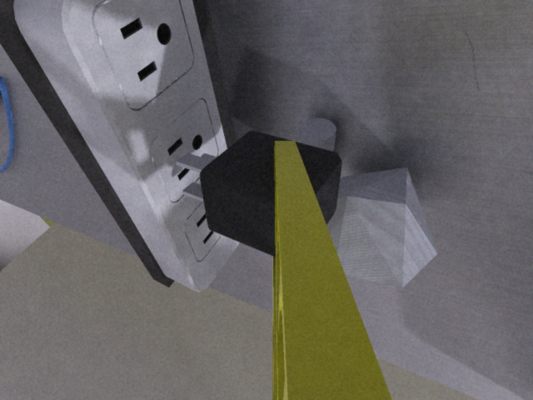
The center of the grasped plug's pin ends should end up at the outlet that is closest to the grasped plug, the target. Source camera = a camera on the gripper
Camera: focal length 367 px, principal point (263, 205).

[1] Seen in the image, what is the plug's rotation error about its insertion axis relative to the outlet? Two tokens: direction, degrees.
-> clockwise 10
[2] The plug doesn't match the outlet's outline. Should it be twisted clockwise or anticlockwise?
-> anticlockwise
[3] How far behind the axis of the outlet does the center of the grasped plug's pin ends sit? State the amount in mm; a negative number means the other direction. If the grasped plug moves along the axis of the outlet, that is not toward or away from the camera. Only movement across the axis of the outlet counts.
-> -2.4
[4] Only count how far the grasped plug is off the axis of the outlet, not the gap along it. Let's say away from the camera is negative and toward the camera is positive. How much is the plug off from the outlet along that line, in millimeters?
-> +2.4 mm
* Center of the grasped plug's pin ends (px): (193, 166)
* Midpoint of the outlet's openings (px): (188, 151)
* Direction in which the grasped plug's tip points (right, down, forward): [-0.86, -0.30, 0.40]
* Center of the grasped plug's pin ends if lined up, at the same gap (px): (200, 155)
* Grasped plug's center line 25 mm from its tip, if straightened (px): (250, 186)
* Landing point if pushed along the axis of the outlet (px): (180, 162)
